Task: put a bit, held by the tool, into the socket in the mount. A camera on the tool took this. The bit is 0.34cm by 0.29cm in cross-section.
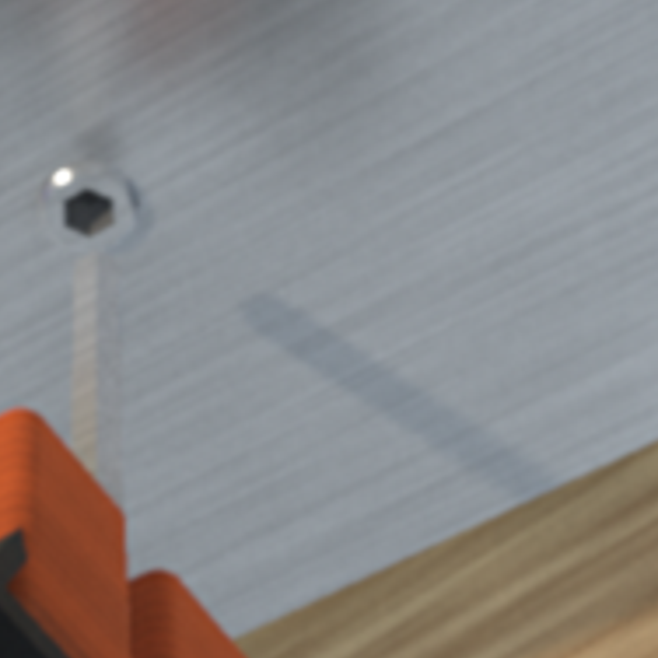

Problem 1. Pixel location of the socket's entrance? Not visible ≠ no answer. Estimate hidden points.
(88, 212)
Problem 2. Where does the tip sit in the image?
(98, 269)
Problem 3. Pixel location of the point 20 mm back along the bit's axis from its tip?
(97, 463)
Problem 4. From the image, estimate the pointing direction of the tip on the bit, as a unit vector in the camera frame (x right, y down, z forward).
[-0.02, -0.60, 0.80]
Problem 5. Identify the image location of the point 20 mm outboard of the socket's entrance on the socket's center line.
(86, 391)
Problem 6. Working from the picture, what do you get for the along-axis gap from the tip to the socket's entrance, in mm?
6.8 mm
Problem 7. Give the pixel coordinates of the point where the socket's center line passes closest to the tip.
(87, 269)
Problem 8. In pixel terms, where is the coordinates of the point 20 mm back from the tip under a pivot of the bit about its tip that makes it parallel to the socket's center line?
(97, 463)
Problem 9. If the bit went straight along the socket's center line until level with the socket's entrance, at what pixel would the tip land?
(98, 213)
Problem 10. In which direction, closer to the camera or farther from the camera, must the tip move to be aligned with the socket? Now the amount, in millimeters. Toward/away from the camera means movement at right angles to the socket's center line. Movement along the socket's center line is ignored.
Closer, 0.1 mm
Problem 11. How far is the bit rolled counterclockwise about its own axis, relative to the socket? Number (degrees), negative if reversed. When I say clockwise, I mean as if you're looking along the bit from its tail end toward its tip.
0
